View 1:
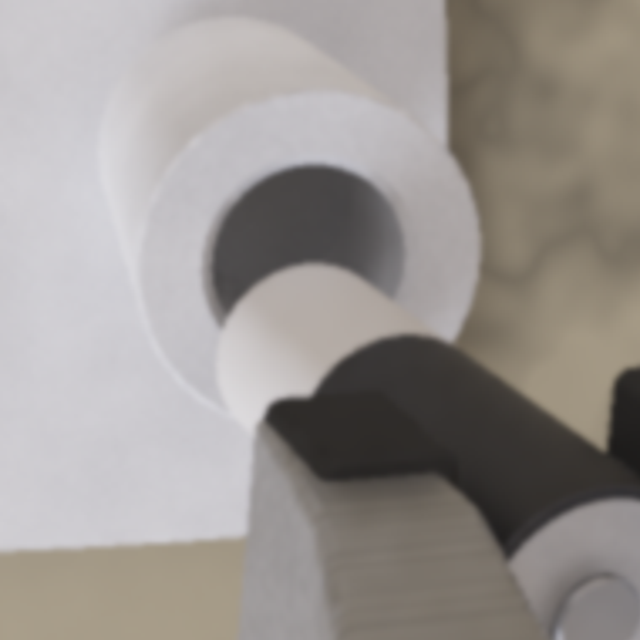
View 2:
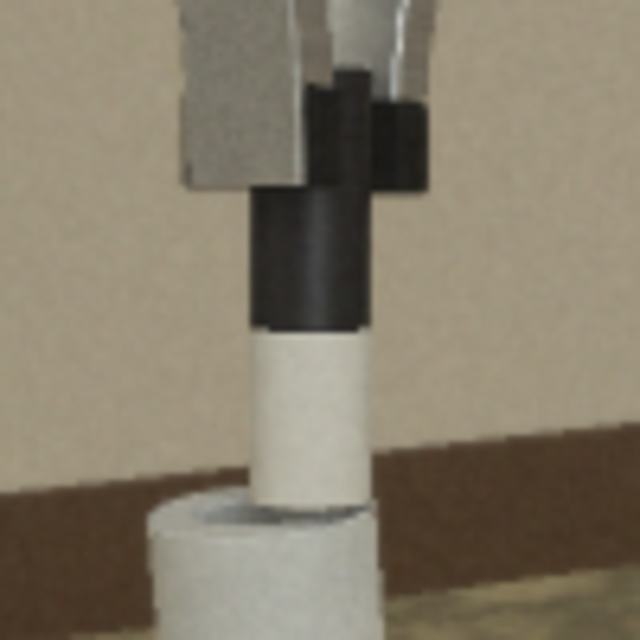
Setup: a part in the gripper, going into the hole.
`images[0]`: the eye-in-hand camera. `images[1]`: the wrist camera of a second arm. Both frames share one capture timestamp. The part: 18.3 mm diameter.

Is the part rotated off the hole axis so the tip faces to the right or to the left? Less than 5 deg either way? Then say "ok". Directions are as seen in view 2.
ok
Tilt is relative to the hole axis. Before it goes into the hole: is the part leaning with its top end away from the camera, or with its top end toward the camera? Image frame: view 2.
away
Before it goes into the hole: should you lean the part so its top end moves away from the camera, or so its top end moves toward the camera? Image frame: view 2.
toward
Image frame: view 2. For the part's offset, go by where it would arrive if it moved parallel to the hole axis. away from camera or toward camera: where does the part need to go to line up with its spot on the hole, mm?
away from camera, 5 mm
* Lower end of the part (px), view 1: x=304, y=353
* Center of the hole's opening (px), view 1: x=311, y=263
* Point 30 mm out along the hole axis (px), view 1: x=371, y=349
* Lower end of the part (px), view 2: x=309, y=503
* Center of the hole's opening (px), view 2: x=261, y=508
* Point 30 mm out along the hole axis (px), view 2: x=247, y=313
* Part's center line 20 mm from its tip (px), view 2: x=309, y=370
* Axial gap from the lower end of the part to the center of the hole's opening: 1 mm
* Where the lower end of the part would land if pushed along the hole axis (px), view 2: x=309, y=512
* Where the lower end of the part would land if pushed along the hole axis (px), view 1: x=302, y=349
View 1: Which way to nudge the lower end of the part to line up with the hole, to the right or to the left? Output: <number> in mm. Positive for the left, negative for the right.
0
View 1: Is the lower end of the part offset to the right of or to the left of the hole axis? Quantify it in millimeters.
0 mm
